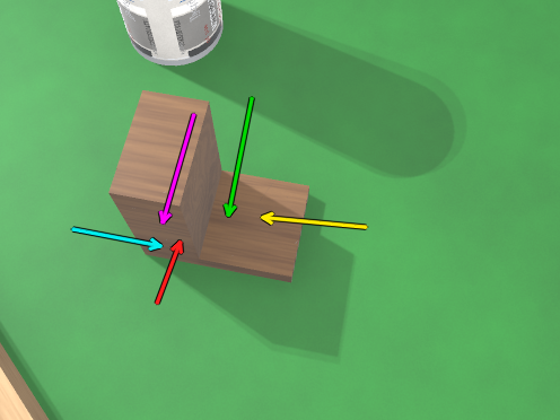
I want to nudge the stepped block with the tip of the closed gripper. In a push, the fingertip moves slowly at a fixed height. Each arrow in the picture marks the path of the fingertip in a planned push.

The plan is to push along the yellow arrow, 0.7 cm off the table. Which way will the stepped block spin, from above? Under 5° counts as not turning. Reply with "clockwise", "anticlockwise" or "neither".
neither
